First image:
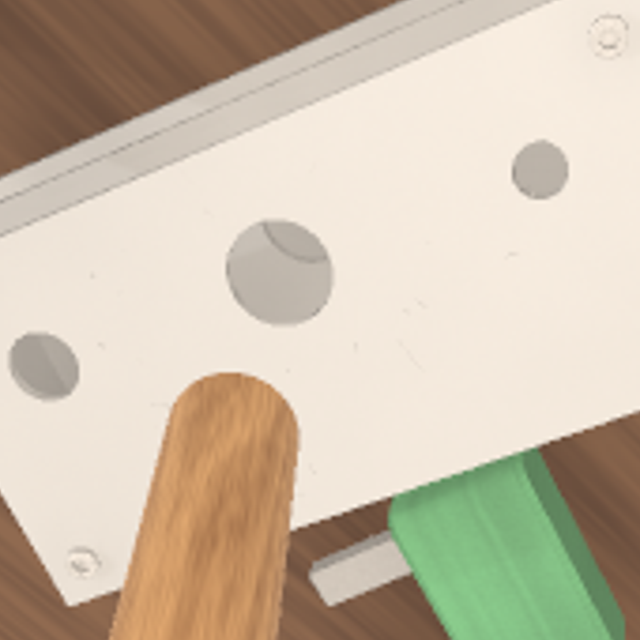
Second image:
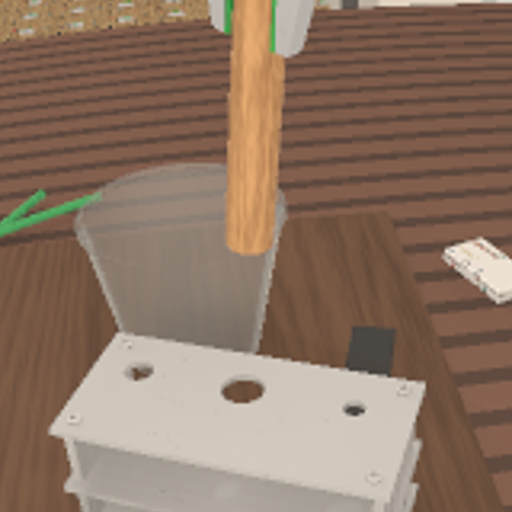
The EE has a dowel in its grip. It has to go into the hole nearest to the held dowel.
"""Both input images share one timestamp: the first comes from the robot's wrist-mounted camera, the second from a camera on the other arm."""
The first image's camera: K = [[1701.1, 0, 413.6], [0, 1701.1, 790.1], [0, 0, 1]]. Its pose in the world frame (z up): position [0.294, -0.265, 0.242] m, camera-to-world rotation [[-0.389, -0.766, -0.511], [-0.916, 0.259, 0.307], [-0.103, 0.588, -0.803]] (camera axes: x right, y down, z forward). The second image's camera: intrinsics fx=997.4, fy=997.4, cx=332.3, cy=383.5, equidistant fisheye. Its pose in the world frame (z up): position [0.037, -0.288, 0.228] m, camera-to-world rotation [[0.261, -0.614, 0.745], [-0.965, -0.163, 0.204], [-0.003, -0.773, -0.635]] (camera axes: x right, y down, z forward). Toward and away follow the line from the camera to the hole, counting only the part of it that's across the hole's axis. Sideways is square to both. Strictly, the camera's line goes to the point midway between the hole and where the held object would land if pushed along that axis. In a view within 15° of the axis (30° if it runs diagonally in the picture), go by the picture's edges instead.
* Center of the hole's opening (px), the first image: (279, 273)
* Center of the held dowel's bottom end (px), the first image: (233, 435)
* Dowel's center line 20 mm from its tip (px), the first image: (214, 532)
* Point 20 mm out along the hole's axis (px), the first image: (249, 336)
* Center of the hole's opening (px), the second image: (242, 388)
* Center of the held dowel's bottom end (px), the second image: (249, 240)
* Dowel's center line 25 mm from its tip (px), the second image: (253, 157)
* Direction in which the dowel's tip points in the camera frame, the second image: [-0.09, 0.73, 0.68]
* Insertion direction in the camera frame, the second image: [0.00, 0.77, 0.63]
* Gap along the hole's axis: 5.04 cm
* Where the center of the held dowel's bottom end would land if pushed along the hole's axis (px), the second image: (258, 390)
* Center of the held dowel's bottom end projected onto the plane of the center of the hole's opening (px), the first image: (313, 256)
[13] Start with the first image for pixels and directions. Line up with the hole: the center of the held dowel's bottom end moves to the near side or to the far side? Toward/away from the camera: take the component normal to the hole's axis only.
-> Far side
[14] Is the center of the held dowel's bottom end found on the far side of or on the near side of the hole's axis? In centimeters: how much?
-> Near side, 0.38 cm
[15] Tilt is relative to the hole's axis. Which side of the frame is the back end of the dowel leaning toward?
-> Right
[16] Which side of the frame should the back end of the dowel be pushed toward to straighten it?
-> Left
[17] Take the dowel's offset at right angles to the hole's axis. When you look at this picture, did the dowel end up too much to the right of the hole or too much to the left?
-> right
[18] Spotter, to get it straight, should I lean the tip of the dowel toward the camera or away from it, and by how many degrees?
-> Toward the camera, 3°
